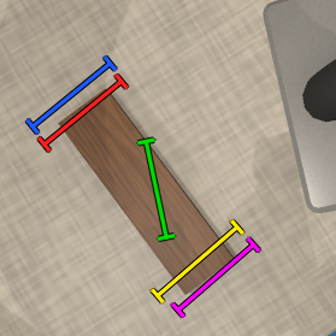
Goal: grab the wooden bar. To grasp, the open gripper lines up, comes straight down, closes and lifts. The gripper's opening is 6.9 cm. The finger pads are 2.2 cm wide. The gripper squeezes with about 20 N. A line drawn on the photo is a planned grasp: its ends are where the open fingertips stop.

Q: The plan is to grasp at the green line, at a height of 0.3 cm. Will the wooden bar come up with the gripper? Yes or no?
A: No
